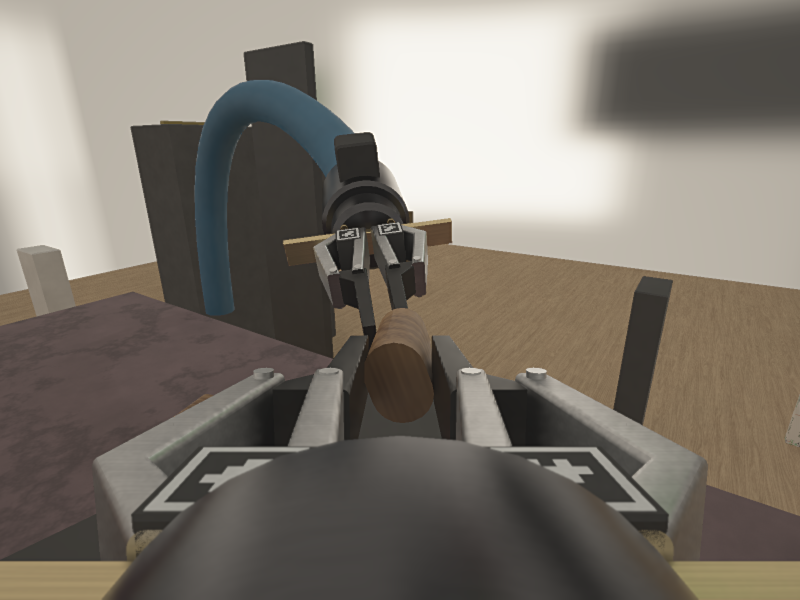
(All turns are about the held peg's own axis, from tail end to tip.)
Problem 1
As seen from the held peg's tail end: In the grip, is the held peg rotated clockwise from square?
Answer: No

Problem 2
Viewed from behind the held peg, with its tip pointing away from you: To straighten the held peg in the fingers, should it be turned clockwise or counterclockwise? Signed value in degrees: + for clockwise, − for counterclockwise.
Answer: +20

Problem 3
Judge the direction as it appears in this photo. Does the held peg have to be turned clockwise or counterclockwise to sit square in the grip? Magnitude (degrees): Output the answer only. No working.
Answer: 20 deg clockwise

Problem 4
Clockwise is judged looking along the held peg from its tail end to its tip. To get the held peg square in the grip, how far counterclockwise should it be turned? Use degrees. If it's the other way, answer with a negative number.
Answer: -20
